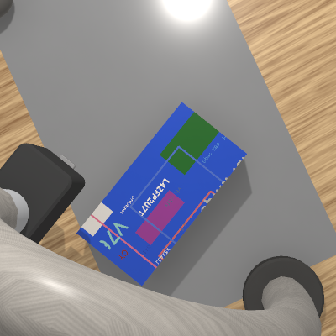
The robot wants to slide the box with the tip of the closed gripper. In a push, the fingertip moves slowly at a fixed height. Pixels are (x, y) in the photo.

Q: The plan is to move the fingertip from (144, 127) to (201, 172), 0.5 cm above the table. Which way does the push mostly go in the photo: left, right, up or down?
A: right

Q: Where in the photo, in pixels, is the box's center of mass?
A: (164, 193)

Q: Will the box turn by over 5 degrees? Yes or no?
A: Yes
